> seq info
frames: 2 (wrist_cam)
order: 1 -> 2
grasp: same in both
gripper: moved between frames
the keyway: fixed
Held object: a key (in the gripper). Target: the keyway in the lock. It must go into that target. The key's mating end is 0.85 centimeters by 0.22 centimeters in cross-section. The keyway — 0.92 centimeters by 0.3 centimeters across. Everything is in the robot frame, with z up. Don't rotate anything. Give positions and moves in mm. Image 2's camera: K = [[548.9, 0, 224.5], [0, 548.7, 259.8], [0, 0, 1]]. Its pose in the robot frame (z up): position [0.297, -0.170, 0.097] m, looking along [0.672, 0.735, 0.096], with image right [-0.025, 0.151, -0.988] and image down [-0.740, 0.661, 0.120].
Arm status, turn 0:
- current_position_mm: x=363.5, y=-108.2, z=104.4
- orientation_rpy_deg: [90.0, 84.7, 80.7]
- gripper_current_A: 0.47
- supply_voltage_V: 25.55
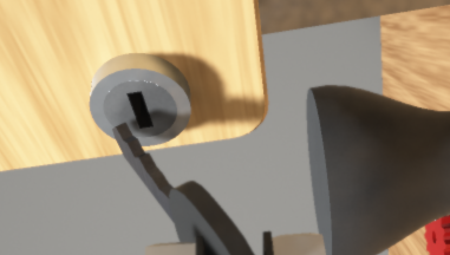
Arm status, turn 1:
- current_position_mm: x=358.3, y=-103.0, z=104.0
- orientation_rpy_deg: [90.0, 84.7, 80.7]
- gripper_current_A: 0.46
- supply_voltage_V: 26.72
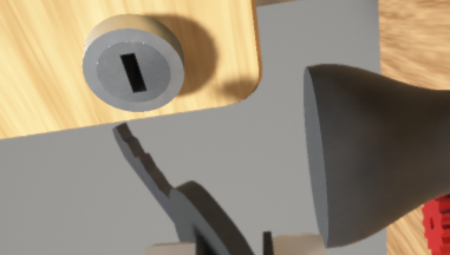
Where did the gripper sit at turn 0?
x=363.5, y=-108.2, z=104.4

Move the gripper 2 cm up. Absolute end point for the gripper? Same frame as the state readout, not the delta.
x=358.3, y=-103.0, z=124.0
